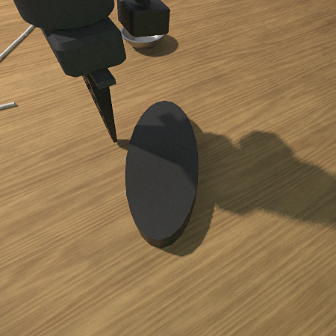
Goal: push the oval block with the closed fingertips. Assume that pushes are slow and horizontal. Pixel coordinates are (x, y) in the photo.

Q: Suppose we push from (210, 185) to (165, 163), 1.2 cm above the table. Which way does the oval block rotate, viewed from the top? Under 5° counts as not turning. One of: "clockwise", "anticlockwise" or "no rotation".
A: no rotation
